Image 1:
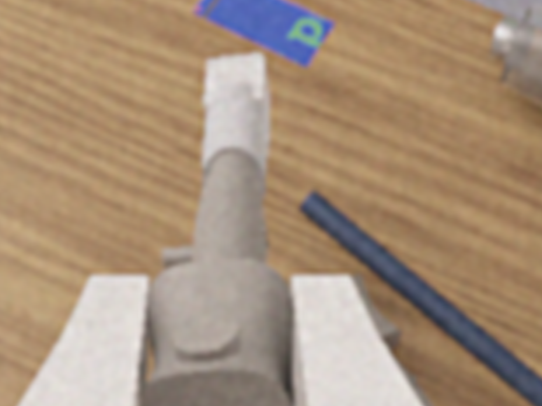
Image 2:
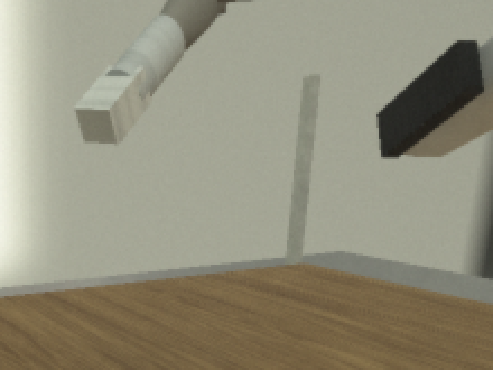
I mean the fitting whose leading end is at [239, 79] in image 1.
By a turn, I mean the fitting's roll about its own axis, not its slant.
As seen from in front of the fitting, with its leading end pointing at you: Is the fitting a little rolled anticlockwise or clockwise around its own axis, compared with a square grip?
clockwise
